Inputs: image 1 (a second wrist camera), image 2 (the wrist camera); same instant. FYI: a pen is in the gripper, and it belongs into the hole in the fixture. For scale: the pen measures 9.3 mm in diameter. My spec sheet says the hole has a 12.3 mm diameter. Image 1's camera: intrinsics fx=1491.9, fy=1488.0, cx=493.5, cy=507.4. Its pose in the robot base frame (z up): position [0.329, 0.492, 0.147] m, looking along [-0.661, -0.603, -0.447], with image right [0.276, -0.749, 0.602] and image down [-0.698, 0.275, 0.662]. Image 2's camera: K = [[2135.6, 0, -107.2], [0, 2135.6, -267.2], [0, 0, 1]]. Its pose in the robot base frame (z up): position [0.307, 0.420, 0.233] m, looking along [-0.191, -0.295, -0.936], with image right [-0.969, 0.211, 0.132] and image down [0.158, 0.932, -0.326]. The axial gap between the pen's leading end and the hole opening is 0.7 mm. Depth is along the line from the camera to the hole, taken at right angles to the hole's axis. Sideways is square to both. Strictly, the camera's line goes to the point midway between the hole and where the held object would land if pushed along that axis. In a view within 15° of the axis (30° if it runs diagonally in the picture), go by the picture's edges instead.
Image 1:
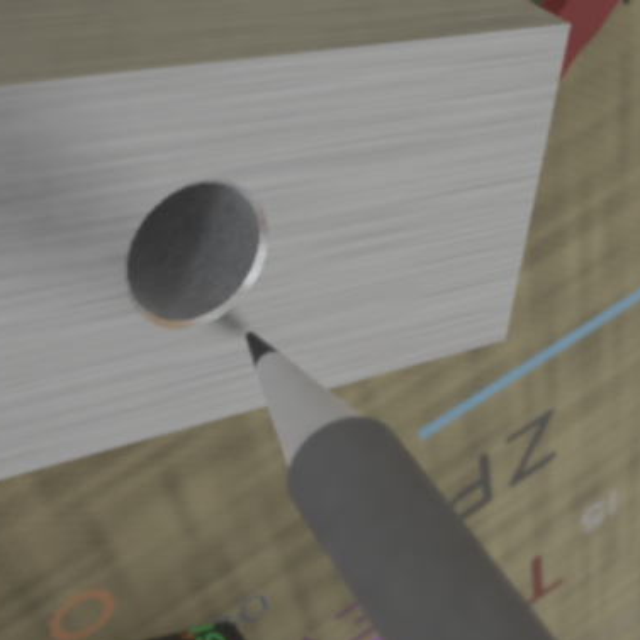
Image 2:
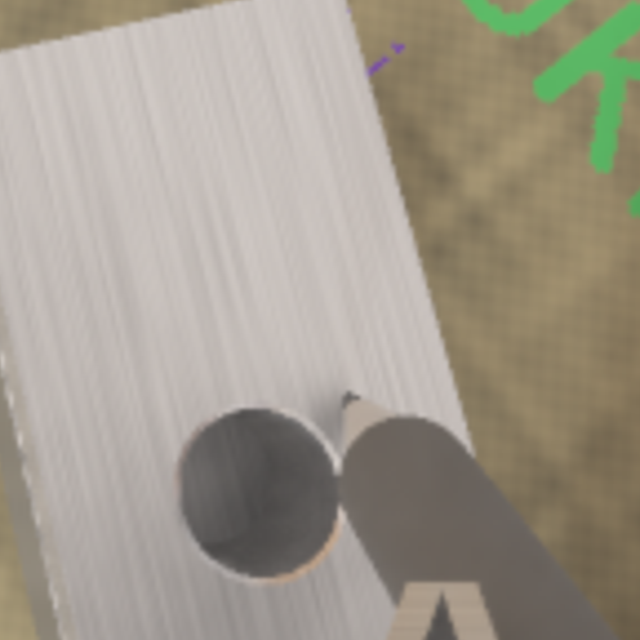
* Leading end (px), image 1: (250, 336)
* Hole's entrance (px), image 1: (198, 256)
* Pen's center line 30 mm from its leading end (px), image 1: (388, 530)
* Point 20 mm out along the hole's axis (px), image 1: (344, 377)
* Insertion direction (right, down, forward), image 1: [-0.64, -0.54, 0.55]
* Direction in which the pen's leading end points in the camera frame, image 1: [-0.44, -0.54, 0.71]
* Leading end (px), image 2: (349, 398)
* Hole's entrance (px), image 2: (260, 492)
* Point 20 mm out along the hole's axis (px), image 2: (300, 505)
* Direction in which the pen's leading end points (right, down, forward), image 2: [0.03, 0.04, 1.00]
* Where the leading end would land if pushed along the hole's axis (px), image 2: (347, 398)
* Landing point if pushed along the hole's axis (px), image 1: (246, 332)
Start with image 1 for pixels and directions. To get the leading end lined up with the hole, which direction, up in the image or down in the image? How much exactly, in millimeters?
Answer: Up, 2.3 mm
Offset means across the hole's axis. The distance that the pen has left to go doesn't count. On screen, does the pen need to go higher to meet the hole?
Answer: Yes
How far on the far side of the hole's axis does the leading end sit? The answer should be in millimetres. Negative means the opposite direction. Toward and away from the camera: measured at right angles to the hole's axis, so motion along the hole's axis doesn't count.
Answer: 9.6
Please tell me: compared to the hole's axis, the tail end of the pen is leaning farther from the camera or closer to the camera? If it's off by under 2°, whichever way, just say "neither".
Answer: Closer
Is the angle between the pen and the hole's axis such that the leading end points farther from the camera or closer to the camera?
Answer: Farther
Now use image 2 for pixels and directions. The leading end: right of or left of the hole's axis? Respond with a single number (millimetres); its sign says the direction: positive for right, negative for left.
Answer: 7.1
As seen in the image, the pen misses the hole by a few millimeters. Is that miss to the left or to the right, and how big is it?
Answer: To the right, 7.1 mm
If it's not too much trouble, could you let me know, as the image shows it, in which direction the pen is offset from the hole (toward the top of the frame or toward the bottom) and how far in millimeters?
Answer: Toward the top of the frame, 6.9 mm
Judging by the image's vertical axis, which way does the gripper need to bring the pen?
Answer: Down
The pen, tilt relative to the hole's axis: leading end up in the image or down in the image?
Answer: Up
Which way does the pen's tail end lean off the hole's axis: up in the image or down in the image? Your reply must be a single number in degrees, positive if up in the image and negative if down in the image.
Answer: -14.8
